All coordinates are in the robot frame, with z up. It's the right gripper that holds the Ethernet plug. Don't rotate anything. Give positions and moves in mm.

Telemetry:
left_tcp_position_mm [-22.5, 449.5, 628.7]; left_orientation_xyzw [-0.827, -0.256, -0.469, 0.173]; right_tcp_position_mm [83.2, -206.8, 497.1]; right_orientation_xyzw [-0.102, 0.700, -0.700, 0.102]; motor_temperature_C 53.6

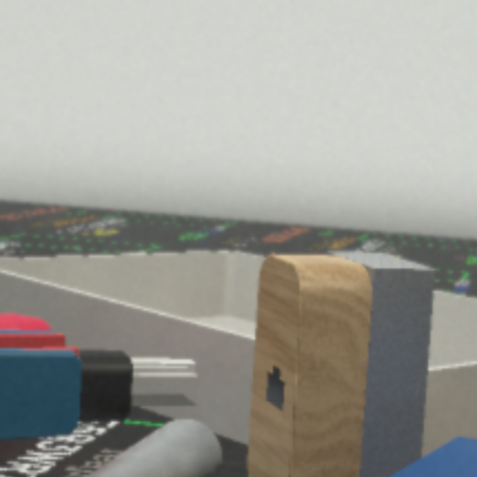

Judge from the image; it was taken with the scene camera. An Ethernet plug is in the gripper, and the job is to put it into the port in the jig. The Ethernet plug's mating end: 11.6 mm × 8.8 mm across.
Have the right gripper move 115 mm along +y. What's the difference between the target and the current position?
[0.0, 115.0, 0.0]
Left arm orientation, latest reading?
[-0.827, -0.256, -0.469, 0.173]
